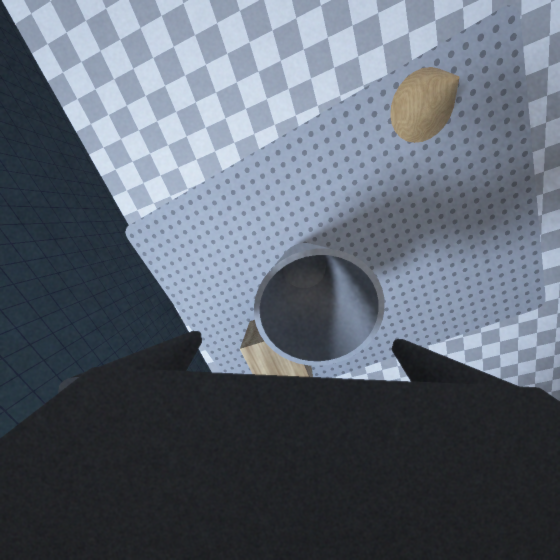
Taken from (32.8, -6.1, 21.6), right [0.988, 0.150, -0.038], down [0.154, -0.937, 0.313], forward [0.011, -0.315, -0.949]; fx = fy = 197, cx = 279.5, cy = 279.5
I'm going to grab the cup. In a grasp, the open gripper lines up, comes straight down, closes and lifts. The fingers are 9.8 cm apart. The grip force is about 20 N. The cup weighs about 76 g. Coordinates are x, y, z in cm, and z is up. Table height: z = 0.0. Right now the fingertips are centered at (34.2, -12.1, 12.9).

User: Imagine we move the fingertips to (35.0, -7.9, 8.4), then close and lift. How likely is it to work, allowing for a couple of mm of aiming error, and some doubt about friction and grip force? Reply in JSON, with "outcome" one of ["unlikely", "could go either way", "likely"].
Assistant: {"outcome": "could go either way"}

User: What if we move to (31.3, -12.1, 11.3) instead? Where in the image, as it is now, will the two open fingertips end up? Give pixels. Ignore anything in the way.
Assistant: (164, 313) and (329, 320)

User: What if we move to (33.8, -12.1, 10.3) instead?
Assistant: (211, 312) and (365, 317)

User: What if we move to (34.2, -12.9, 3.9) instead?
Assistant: (240, 288) and (342, 292)

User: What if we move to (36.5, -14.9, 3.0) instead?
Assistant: (262, 307) and (357, 310)

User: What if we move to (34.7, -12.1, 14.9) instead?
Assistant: (195, 365) and (428, 376)

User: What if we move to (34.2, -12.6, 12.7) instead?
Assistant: (203, 342) and (387, 350)

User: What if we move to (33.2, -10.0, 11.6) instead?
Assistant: (195, 287) and (375, 293)

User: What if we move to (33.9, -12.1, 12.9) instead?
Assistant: (196, 336) and (386, 344)
